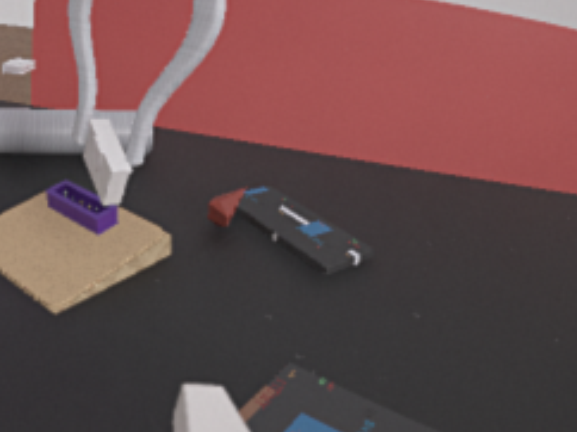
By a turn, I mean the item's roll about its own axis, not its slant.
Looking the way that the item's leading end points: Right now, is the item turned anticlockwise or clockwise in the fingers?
clockwise
